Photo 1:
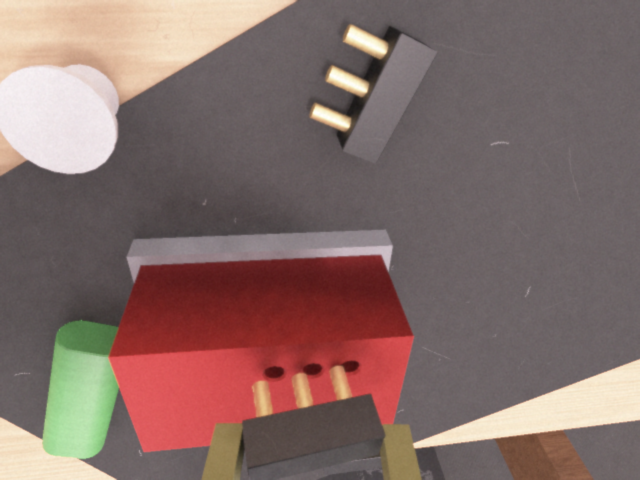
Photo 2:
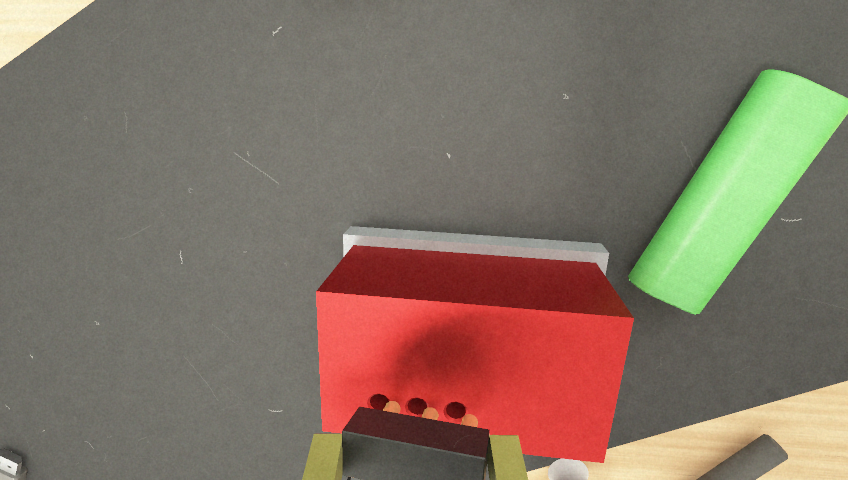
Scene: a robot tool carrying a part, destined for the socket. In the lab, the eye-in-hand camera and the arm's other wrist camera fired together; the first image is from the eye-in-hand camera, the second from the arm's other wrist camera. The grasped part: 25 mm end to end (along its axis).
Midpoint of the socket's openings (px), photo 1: (312, 371)
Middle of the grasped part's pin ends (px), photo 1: (299, 377)
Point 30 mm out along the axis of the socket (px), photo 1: (325, 466)
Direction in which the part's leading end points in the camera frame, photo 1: [-0.24, -0.68, 0.70]
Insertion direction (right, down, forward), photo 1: [-0.12, -0.58, 0.81]
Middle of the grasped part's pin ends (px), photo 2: (430, 414)
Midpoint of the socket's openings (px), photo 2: (417, 408)
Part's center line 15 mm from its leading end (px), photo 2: (419, 443)
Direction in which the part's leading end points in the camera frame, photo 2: [0.23, -0.16, 0.96]
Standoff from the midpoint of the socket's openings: 2 mm
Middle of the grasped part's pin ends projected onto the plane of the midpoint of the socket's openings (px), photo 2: (431, 410)
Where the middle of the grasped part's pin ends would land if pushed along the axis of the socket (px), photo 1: (298, 371)

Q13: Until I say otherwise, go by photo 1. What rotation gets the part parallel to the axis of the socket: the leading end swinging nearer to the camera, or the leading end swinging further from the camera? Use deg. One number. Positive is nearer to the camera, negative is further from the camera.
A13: -9

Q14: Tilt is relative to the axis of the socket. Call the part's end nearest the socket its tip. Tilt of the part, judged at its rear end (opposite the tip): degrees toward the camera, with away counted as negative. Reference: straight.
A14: -9°

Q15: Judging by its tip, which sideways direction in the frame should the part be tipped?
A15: Right

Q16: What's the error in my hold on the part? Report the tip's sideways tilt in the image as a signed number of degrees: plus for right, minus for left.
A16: -6°

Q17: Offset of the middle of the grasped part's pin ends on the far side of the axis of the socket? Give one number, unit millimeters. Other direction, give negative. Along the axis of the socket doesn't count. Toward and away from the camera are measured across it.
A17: -1

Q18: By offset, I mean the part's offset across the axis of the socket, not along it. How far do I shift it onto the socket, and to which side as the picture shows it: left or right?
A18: 4 mm to the right

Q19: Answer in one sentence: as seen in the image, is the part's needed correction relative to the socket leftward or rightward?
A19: Its needed correction is rightward.

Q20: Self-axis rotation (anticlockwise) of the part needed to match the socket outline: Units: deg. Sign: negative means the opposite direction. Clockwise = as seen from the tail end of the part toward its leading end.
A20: -1

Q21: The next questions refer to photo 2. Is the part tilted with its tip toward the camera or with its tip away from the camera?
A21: It's tilted 8° with its tip away from the camera.

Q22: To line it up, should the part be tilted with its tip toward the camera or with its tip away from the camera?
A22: Tilt it 8° with its tip toward the camera.
